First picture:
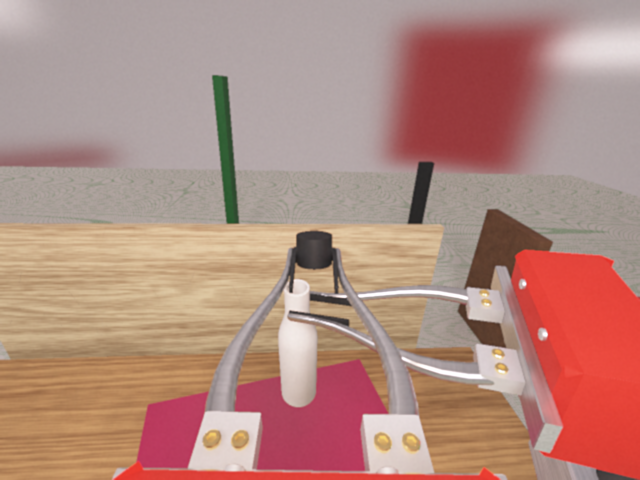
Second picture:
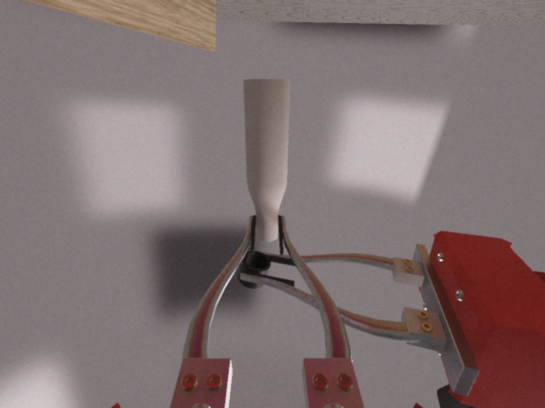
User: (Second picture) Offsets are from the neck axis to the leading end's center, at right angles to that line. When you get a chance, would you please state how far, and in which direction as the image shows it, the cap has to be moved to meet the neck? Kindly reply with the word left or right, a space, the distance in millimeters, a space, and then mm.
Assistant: right 7.4 mm
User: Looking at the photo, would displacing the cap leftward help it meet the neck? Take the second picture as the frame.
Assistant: No
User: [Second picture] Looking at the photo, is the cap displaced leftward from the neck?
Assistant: Yes
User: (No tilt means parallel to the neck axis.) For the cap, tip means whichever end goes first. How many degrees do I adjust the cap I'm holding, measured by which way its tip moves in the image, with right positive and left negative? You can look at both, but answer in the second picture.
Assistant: -15°
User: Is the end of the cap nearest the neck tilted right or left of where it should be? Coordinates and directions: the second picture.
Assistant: right
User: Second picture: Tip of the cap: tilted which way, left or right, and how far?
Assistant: 15° to the right
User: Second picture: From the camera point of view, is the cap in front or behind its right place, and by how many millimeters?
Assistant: In front, 8.0 mm
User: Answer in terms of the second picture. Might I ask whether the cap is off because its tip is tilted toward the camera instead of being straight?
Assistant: Yes
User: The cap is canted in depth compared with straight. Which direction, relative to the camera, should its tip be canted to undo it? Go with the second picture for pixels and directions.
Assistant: Away from the camera
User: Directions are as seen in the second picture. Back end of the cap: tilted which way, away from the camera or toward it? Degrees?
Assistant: Away from the camera, 6°
